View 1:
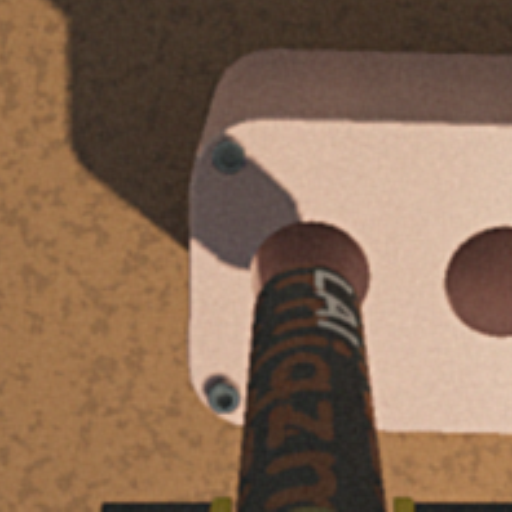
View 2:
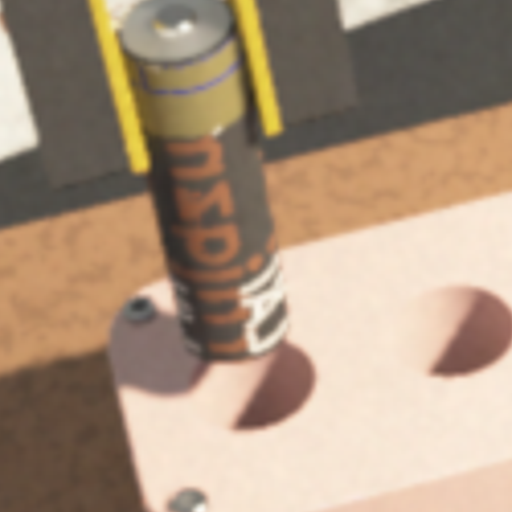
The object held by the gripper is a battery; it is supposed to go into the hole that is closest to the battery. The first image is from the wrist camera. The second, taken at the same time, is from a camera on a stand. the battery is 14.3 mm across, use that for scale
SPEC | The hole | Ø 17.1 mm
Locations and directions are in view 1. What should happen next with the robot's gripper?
It's lined up and straight, so slide it straight in.

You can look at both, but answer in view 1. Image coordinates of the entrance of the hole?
(310, 277)

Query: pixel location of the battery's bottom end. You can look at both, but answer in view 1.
(307, 314)

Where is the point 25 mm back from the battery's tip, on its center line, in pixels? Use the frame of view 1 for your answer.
(310, 460)

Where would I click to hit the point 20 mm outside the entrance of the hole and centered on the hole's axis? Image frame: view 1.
(311, 370)

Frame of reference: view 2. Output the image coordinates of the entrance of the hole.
(252, 382)

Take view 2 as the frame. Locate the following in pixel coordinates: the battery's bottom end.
(236, 326)

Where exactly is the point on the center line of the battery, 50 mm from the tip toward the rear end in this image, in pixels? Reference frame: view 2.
(175, 24)

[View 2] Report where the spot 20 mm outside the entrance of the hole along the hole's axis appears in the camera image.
(229, 275)

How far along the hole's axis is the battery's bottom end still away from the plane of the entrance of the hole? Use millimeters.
10.0 mm

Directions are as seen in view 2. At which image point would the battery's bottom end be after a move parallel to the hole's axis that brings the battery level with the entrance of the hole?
(247, 379)

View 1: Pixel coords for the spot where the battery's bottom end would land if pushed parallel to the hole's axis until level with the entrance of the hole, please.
(307, 272)
